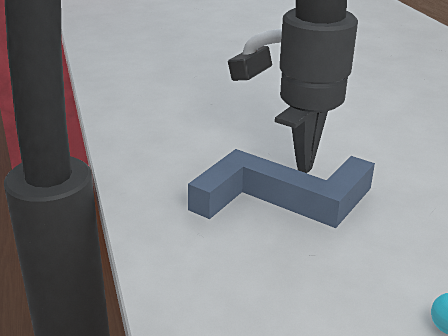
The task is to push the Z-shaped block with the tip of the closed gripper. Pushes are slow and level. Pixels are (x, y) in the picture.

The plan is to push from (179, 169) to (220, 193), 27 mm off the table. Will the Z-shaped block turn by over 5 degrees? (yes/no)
yes
